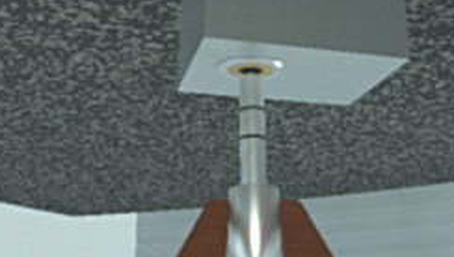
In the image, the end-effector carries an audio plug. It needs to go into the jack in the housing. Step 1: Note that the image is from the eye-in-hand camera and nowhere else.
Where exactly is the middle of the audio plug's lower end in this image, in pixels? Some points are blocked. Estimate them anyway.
[251, 76]

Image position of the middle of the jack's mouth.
[250, 70]

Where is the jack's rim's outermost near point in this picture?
[250, 66]

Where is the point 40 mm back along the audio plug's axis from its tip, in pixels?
[254, 229]

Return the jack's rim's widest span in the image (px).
24 px

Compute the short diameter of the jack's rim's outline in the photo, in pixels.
8 px

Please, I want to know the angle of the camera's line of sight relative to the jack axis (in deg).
70°

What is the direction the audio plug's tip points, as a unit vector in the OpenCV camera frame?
[-0.02, -0.93, 0.38]

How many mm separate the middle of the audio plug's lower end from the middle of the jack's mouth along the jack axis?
3 mm

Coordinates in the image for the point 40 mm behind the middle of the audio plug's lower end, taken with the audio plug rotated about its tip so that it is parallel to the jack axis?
[250, 231]

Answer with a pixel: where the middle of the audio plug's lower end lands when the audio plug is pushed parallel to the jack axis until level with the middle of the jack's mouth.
[251, 65]

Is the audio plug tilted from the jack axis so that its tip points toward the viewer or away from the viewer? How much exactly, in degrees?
Away, 3°

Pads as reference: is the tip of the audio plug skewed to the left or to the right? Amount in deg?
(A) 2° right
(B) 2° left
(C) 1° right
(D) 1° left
B

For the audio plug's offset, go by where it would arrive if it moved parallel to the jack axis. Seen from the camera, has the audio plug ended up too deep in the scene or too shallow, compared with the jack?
Too shallow

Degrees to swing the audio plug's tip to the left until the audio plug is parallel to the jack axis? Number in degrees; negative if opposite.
-2

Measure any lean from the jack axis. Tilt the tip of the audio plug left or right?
Right
